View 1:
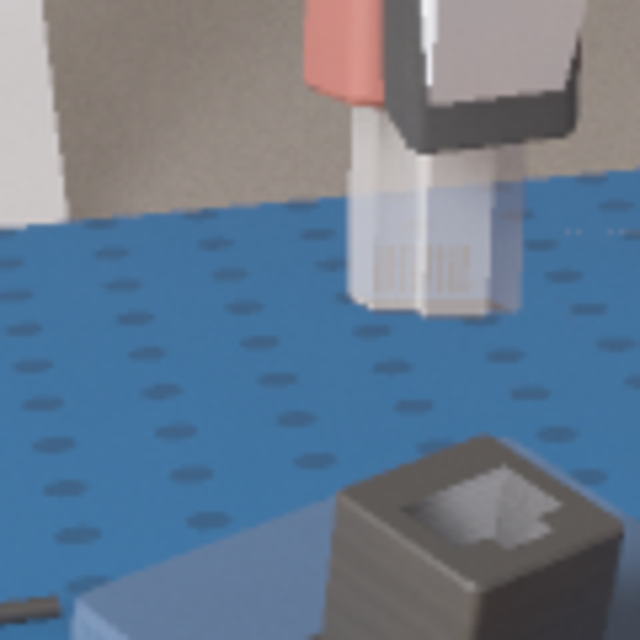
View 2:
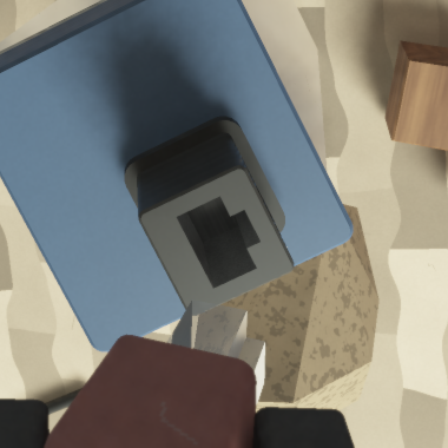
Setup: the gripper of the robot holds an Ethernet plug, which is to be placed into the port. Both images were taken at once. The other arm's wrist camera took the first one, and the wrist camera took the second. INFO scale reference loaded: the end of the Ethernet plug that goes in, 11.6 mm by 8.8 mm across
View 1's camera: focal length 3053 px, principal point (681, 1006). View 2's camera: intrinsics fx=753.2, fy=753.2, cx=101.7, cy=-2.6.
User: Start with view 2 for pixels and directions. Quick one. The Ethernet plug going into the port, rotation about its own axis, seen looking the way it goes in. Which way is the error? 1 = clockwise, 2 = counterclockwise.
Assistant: 1

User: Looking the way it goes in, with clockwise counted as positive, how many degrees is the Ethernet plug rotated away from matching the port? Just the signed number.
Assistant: +27

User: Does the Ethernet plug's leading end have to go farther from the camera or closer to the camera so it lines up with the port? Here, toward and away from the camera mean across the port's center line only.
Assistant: closer

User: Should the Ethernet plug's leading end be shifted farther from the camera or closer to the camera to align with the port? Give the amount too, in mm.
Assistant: 5.0 mm closer

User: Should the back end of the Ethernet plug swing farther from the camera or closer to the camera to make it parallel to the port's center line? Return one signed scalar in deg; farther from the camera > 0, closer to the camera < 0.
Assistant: 7

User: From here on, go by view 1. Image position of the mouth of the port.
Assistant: (482, 506)

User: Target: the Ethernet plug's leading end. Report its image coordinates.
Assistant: (433, 305)

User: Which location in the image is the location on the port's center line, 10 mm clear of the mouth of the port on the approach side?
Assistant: (497, 397)

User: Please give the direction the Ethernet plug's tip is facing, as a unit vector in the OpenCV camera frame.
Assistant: [-0.06, 0.93, 0.36]

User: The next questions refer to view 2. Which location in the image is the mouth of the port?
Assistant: (216, 242)

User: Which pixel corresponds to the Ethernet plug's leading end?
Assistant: (218, 350)

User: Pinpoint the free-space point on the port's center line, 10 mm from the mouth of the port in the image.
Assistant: (225, 276)

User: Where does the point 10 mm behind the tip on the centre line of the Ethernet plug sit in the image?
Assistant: (196, 398)

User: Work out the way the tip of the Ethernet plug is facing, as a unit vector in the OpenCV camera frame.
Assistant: [0.38, -0.08, 0.92]

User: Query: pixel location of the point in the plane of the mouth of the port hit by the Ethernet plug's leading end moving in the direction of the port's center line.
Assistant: (204, 280)

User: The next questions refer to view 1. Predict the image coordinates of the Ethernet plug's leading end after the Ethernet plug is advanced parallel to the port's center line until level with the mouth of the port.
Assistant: (409, 498)
